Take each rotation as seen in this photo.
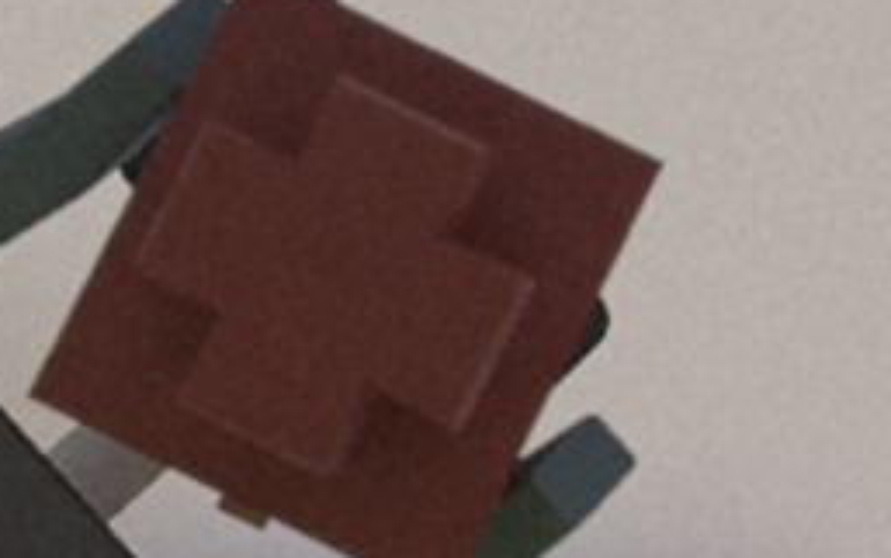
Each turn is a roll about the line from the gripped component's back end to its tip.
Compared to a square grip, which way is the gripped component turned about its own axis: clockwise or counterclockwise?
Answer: counterclockwise
